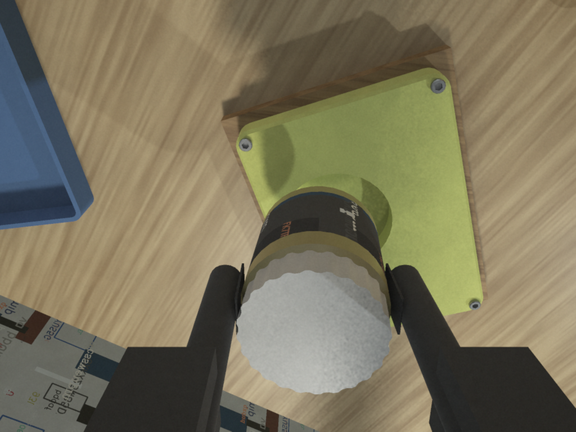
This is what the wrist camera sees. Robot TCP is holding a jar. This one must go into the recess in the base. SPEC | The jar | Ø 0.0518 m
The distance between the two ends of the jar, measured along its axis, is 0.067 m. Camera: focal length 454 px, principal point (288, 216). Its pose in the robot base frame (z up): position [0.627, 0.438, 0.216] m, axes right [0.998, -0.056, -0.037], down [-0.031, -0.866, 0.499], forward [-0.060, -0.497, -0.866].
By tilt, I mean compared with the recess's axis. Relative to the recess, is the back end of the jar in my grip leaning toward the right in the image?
No
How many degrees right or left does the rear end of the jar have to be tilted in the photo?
3° right.
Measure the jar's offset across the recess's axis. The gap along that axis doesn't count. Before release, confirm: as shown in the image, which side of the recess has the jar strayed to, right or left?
Left
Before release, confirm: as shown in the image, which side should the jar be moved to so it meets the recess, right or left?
Right
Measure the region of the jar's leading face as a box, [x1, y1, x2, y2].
[266, 189, 372, 282]
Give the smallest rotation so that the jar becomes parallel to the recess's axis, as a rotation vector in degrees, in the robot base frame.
[5, 3, 0]
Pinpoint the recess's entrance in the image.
(336, 223)
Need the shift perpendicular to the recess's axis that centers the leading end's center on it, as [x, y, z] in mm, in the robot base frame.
[9.2, -7.3, 0.0]
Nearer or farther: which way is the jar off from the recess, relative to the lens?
Nearer
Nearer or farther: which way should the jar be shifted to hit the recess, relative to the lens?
Farther
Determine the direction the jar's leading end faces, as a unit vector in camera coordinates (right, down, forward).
[0.09, -0.42, 0.90]
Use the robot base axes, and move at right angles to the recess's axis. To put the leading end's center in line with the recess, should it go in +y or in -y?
-y
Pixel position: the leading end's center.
(318, 238)
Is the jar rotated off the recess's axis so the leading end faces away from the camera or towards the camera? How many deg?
5° away
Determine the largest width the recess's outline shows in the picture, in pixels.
111
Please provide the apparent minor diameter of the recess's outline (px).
94
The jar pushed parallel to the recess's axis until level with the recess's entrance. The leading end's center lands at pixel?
(317, 211)
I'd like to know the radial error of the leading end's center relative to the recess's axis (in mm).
11.8
